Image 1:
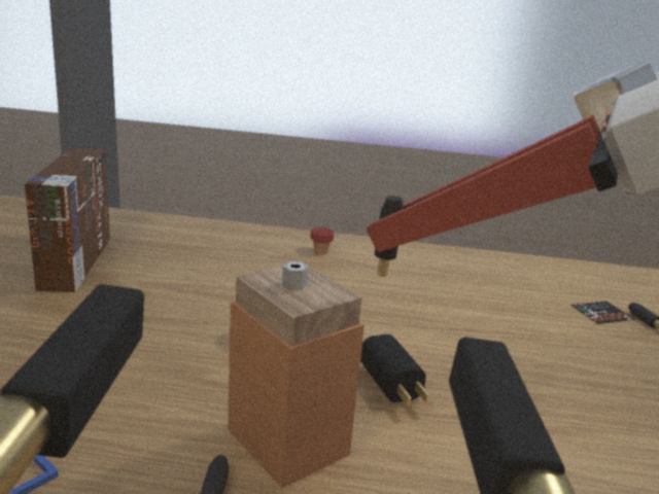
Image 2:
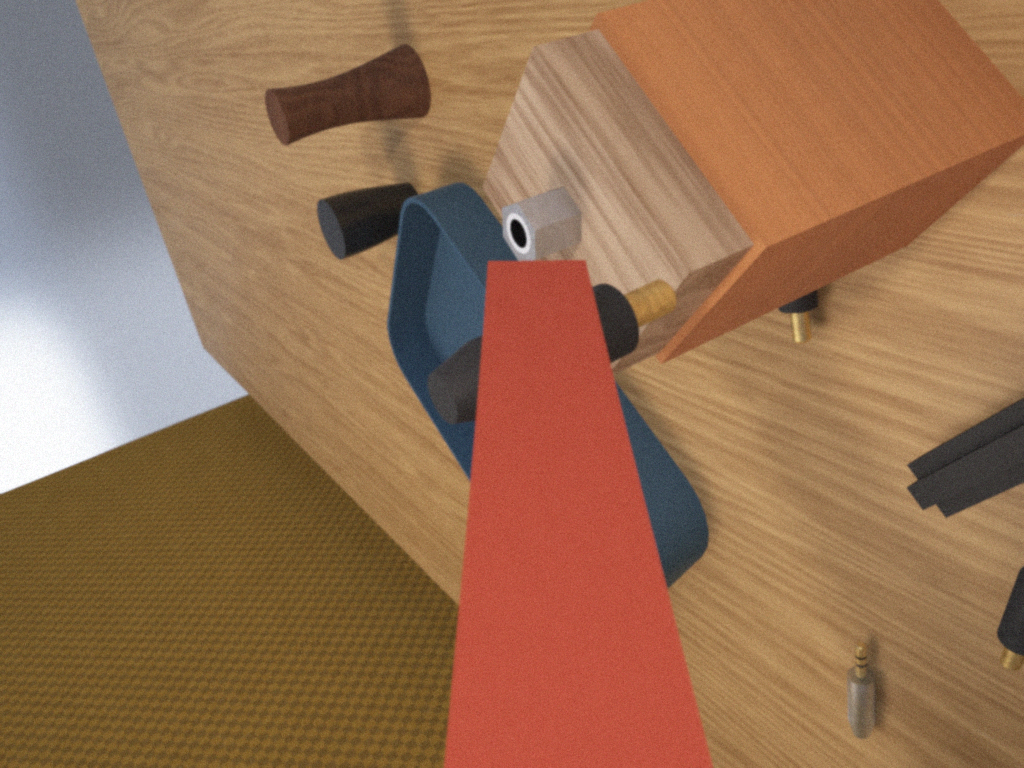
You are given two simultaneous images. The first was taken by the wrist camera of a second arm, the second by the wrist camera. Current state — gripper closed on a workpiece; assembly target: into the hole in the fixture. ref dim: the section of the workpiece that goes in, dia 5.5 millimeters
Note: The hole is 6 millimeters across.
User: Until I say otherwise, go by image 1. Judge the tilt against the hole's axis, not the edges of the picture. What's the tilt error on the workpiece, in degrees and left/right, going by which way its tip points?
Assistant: 2° left

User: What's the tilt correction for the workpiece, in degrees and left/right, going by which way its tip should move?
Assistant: 2° right

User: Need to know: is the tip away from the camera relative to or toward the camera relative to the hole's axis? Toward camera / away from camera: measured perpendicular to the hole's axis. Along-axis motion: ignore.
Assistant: toward

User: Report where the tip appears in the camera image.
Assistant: (382, 275)

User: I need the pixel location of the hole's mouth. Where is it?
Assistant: (295, 266)

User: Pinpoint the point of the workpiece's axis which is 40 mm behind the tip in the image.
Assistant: (394, 200)

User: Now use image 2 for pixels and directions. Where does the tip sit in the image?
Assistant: (667, 294)

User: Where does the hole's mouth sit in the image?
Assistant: (518, 233)

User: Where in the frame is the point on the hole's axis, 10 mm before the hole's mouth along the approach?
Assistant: (474, 249)

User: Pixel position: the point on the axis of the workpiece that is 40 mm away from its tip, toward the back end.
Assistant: (449, 395)

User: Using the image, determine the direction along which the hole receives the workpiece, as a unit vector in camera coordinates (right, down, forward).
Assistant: [0.83, -0.37, 0.41]

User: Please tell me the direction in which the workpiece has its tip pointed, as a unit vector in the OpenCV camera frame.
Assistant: [0.81, -0.38, 0.45]

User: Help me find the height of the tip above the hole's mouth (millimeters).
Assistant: 1 mm

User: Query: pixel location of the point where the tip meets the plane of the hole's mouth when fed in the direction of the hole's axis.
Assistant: (674, 291)

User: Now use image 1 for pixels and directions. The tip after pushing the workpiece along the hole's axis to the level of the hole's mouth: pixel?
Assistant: (381, 278)
